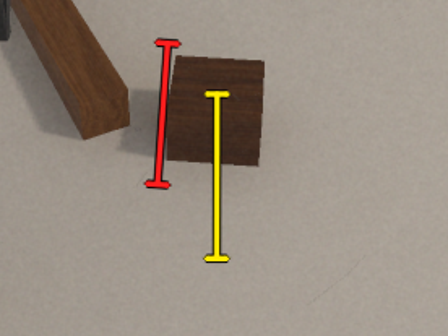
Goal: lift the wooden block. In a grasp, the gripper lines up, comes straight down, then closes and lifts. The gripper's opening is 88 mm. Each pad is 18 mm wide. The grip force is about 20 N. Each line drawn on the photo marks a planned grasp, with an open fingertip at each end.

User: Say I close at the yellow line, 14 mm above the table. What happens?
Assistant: A finger hits the wooden block on the way in.
